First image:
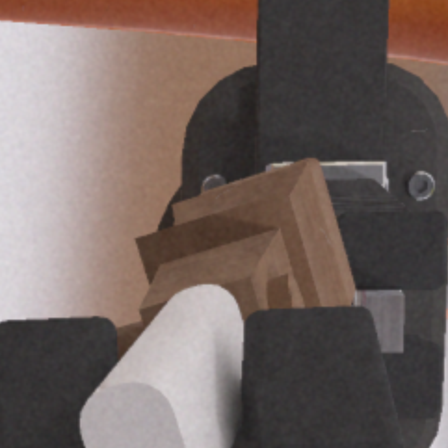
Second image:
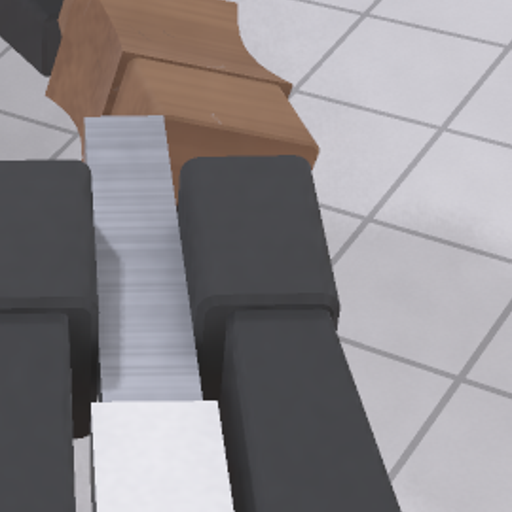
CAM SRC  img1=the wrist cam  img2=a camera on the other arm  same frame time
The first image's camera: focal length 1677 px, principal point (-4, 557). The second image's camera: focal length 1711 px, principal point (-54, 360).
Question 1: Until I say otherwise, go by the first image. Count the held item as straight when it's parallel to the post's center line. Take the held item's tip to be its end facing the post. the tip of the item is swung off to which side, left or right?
right

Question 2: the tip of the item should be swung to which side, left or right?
left

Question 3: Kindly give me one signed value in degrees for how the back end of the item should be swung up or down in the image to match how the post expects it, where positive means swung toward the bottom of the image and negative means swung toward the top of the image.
-9°

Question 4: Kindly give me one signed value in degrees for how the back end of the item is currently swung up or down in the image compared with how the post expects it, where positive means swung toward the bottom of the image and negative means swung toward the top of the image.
+9°

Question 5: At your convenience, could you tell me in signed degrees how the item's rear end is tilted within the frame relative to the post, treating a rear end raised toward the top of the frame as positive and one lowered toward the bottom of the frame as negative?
-9°

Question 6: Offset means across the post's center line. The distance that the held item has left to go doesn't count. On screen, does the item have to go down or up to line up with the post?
Down

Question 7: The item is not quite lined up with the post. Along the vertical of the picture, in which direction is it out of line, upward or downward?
Upward

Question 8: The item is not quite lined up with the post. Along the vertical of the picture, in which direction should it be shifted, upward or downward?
Downward

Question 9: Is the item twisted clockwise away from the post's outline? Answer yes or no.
No

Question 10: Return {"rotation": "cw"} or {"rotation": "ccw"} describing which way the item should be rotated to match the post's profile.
{"rotation": "cw"}

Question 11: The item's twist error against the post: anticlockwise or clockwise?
The twist error is anticlockwise.

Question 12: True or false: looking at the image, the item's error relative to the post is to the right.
False

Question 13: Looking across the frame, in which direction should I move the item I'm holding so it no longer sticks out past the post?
To the right.
